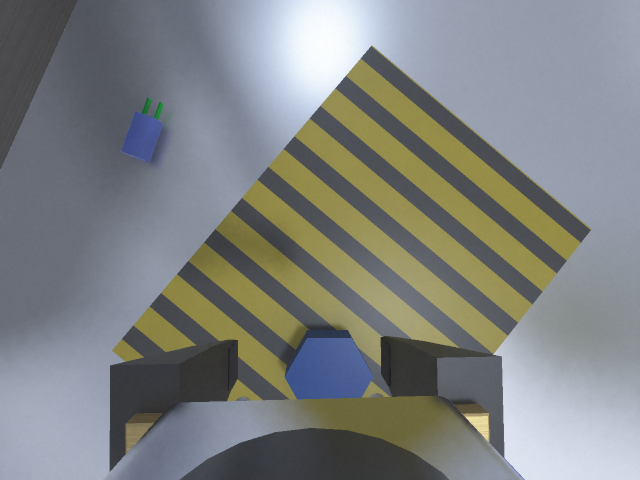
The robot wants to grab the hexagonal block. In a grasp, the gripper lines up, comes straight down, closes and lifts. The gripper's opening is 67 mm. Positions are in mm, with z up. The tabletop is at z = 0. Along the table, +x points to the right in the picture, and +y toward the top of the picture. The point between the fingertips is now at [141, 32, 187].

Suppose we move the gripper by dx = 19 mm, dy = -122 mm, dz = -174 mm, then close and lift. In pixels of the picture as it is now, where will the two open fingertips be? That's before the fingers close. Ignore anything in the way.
[294, 425] and [361, 423]

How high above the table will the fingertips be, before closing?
12 mm

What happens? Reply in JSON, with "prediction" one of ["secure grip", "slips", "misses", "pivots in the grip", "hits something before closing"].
{"prediction": "misses"}

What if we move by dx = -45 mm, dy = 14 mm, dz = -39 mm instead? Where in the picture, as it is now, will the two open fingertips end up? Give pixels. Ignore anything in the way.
[174, 313] and [289, 311]

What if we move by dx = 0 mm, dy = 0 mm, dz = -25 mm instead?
[248, 343] and [370, 341]
